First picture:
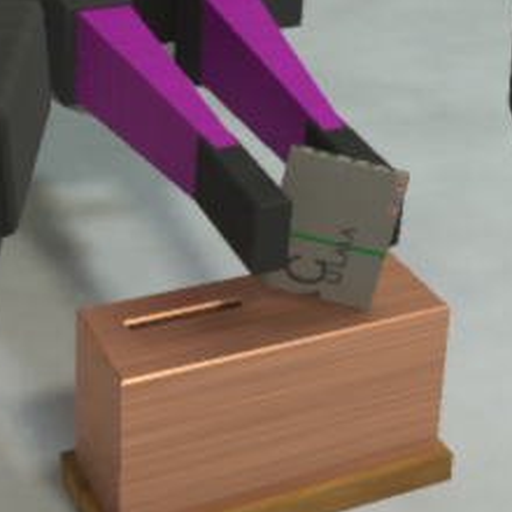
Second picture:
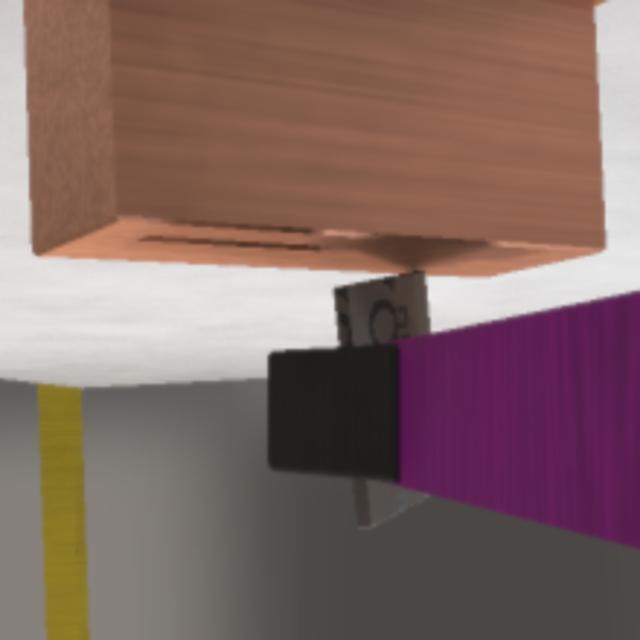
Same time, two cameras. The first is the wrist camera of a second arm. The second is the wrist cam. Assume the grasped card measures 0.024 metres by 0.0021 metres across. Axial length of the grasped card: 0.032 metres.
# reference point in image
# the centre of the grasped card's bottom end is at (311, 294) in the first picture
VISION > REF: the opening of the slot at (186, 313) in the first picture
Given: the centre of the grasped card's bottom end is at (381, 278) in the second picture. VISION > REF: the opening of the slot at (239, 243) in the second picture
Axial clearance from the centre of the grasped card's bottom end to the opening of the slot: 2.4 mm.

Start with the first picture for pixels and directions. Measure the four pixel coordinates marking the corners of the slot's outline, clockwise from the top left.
(126, 322), (239, 298), (244, 304), (131, 329)
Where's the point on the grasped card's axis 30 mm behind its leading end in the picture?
(348, 168)
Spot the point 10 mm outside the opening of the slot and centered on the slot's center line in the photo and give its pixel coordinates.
(187, 269)
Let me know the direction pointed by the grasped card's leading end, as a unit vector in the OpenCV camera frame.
[-0.23, 0.91, 0.35]
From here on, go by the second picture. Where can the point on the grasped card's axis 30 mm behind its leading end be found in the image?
(402, 492)
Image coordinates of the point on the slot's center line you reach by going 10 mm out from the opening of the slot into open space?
(242, 325)
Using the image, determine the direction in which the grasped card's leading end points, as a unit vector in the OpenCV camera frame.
[-0.10, -0.98, -0.15]
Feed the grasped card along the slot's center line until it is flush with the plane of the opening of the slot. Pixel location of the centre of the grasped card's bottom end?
(380, 260)
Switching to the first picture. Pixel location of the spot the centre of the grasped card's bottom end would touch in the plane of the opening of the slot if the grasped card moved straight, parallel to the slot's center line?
(311, 304)
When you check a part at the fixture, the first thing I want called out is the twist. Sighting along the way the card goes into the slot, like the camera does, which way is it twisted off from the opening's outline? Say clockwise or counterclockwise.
clockwise
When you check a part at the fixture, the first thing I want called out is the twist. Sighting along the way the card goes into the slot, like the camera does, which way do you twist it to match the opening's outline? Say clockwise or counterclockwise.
counterclockwise
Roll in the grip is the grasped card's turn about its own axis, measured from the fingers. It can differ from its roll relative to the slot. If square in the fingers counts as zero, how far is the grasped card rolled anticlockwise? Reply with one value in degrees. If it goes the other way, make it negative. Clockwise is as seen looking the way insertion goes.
-29.3
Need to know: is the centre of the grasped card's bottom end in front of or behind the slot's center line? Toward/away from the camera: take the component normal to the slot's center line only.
behind
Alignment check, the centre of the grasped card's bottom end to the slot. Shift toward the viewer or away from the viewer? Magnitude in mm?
toward, 5.3 mm
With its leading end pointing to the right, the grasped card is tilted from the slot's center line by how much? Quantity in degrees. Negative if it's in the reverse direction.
-10.8
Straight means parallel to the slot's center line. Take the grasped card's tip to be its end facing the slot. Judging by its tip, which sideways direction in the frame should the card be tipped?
Right
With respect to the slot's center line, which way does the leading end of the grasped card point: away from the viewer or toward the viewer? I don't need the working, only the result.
away
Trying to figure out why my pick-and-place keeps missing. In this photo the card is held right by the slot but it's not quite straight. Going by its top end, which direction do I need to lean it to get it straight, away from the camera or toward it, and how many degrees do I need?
Away from the camera, 2.6°
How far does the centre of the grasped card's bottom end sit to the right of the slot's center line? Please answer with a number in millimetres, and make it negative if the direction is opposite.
+25.3
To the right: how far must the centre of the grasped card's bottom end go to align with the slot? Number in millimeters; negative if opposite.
-25.3
